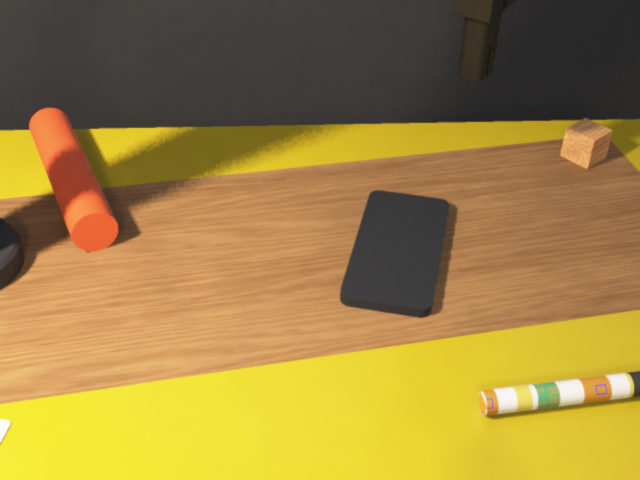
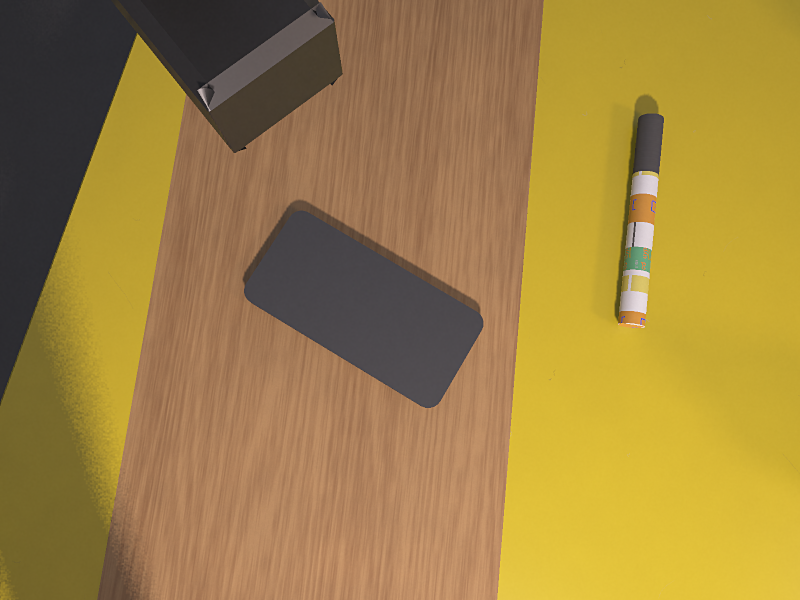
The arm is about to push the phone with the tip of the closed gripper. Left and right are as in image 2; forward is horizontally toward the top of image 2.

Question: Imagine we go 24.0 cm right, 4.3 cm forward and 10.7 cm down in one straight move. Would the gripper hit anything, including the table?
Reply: Yes.
